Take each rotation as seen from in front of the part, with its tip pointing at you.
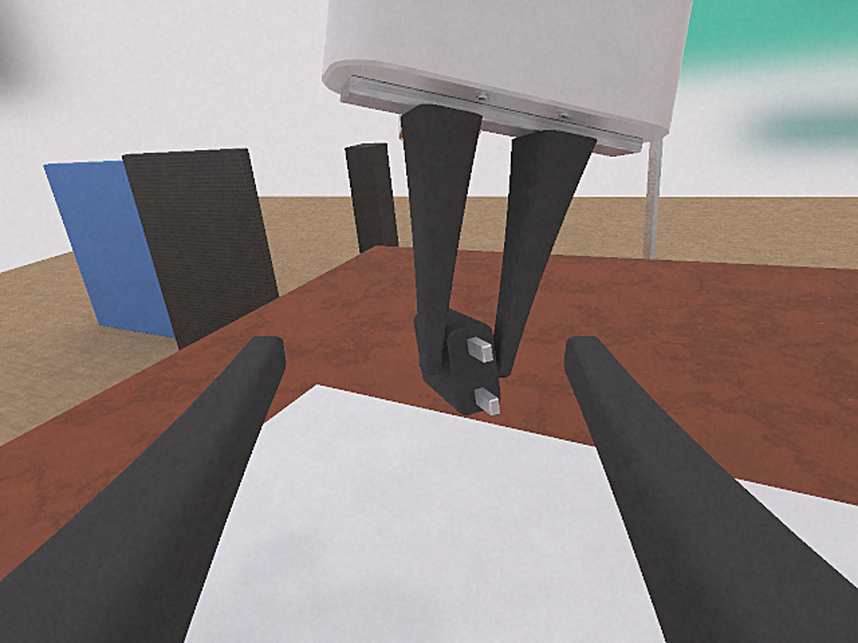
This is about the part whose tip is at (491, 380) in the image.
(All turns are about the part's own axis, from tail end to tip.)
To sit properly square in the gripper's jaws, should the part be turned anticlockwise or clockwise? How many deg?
16.6° clockwise
